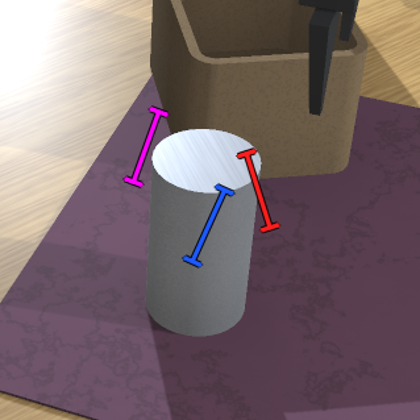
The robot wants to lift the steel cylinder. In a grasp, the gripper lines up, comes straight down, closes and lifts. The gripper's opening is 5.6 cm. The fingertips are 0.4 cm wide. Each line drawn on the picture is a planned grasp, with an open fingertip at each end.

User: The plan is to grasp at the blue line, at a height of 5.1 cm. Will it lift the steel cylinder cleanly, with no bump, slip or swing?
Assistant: Yes.
